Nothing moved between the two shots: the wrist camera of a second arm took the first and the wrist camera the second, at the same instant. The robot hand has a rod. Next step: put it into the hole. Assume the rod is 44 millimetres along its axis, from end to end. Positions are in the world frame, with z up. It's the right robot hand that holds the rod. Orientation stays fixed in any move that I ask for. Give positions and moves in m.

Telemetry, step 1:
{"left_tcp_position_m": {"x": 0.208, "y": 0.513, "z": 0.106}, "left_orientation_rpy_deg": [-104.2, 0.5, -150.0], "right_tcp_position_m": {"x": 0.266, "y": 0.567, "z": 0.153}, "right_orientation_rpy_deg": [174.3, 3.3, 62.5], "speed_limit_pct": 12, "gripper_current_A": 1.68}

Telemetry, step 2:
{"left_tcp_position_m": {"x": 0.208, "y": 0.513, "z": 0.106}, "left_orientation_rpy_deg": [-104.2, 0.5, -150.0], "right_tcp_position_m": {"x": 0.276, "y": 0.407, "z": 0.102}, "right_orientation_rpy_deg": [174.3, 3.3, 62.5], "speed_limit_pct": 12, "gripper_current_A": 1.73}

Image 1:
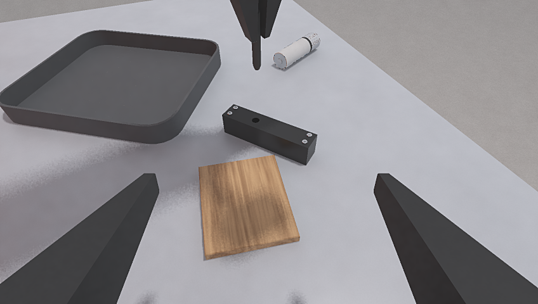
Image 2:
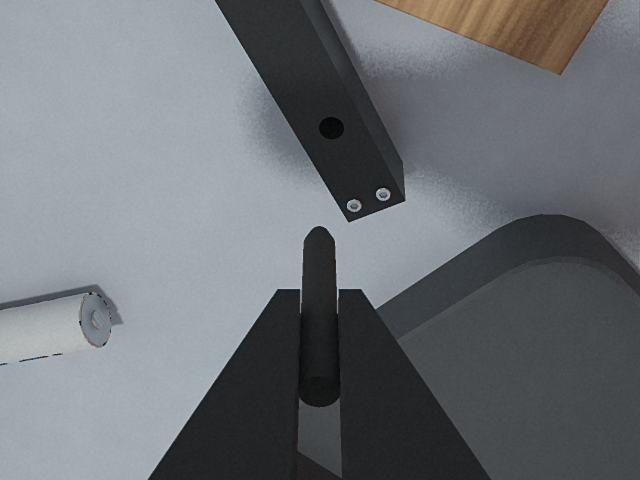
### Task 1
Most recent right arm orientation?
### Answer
[174.3, 3.3, 62.5]
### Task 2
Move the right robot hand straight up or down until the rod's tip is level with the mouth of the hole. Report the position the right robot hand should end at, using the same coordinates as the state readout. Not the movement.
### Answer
{"x": 0.276, "y": 0.407, "z": 0.048}
